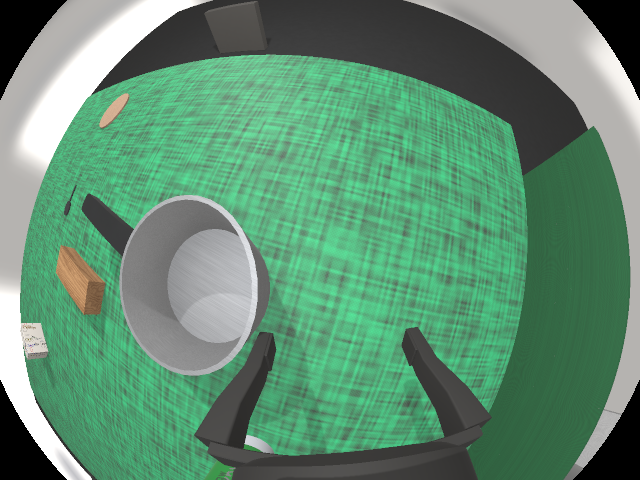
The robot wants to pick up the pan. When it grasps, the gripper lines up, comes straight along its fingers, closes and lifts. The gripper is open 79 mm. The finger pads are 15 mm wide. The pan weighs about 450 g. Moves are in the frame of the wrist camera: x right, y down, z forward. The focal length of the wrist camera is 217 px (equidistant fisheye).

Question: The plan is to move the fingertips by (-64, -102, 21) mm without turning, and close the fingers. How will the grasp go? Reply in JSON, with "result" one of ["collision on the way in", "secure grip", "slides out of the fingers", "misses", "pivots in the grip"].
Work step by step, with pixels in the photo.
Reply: Open fingertips: (197, 185) and (301, 177)
Their height above the table: 46 mm
Way in: a finger hits the pan at (184, 198).
Answer: {"result": "collision on the way in"}

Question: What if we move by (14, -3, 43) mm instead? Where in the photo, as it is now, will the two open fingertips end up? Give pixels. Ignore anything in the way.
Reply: (303, 314) and (401, 310)

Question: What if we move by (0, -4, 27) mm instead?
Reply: (281, 320) and (390, 317)
